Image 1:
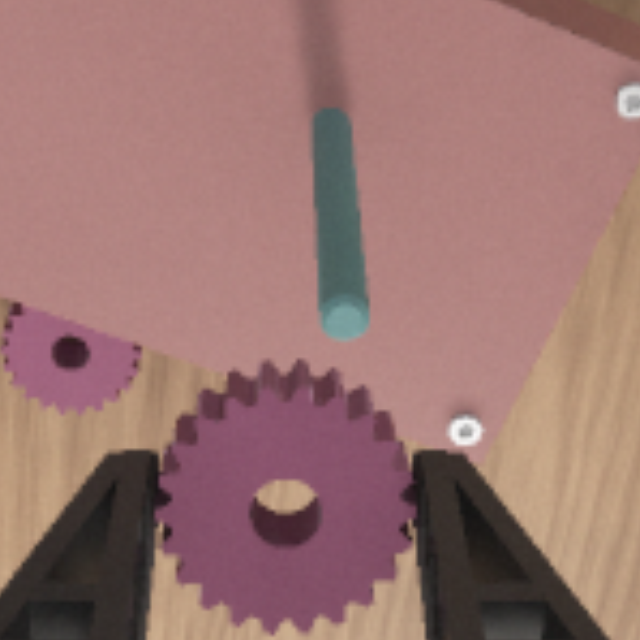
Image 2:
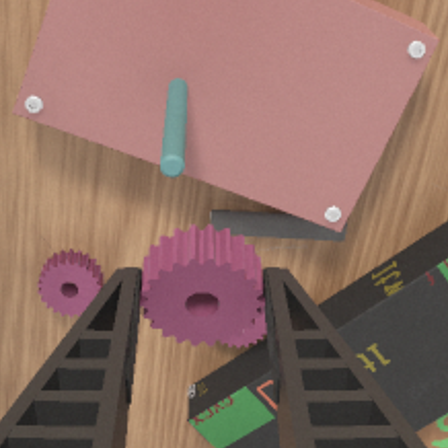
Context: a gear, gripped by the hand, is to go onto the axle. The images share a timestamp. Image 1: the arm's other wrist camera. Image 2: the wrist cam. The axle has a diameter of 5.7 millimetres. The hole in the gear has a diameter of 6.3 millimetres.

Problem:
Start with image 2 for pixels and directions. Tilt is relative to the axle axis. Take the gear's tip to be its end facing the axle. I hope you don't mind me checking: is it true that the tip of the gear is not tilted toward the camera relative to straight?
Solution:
No
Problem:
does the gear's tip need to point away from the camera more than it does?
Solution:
yes
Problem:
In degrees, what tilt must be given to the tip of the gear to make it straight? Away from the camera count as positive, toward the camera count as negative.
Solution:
+14°
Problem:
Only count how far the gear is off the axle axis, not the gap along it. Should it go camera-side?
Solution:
Yes.
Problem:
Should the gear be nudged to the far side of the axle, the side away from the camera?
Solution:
No
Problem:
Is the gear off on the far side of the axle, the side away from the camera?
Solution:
Yes
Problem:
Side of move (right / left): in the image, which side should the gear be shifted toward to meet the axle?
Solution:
Left
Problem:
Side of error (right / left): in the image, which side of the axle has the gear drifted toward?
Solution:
Right
